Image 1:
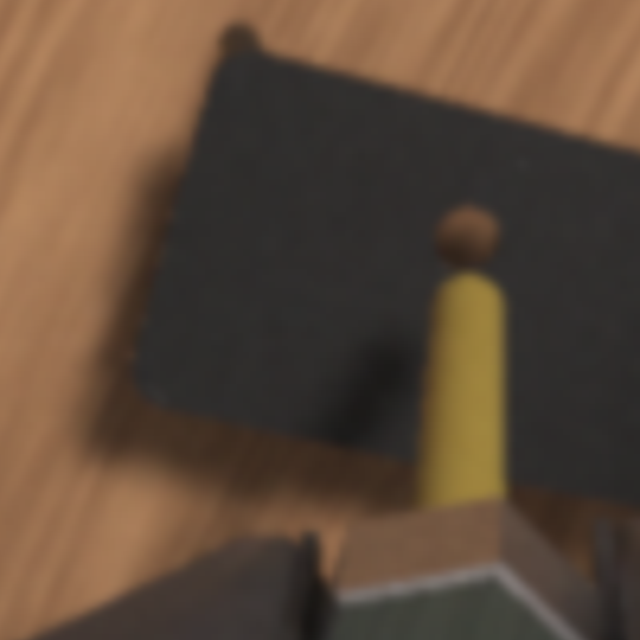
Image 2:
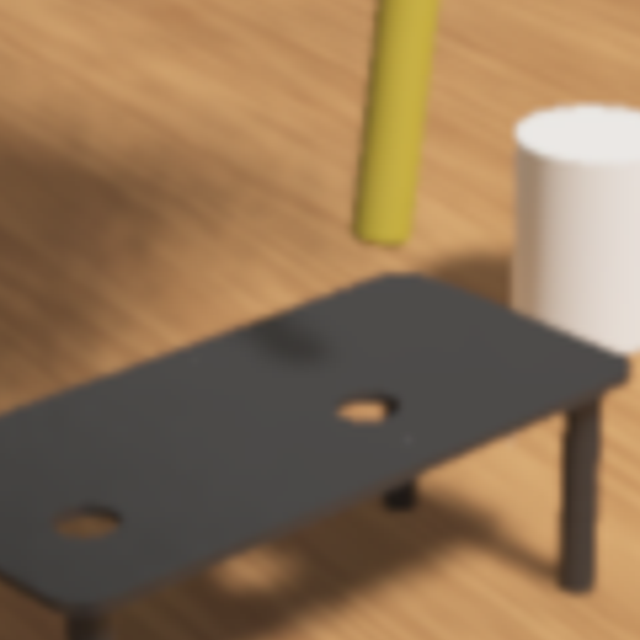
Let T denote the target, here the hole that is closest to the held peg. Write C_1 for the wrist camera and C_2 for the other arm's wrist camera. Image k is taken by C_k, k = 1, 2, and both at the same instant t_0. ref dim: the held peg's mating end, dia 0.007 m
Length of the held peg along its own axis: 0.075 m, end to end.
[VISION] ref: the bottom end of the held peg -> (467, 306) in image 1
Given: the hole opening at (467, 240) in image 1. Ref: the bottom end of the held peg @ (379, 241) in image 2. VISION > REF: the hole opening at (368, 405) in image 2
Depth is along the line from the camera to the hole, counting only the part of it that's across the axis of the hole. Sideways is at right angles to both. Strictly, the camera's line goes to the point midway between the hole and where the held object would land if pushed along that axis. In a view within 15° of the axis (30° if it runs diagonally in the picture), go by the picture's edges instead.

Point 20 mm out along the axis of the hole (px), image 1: (503, 303)
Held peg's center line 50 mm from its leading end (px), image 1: (458, 529)
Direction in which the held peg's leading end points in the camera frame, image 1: [-0.01, -0.24, 0.97]
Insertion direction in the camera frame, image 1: [-0.21, -0.26, 0.94]
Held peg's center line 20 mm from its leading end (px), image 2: (400, 65)
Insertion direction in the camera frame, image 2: [-0.02, 0.88, 0.47]
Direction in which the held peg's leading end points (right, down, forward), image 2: [-0.13, 0.94, 0.31]
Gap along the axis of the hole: 19.0 mm
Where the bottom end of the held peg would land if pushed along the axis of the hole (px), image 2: (379, 393)
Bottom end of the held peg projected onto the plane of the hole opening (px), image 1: (436, 246)
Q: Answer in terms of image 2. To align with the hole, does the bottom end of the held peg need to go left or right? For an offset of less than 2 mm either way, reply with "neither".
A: neither
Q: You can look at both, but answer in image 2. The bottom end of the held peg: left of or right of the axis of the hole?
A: Right
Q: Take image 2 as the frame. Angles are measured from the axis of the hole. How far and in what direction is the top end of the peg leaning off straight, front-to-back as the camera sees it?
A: 10° away from the camera
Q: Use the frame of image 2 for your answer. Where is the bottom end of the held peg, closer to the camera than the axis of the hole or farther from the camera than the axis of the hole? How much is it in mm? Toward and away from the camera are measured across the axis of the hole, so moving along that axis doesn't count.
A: Farther, 3.2 mm
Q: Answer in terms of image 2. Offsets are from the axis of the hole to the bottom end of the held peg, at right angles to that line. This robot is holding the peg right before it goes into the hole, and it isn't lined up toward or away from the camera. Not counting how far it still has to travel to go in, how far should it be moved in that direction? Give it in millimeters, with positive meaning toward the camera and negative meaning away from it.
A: +3.2 mm
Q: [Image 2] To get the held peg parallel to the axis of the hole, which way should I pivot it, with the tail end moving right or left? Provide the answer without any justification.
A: Left
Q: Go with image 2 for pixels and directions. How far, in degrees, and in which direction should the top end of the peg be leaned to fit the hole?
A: 7° to the left
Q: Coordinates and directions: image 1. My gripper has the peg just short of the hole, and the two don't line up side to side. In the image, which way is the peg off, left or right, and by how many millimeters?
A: Left, 3.3 mm
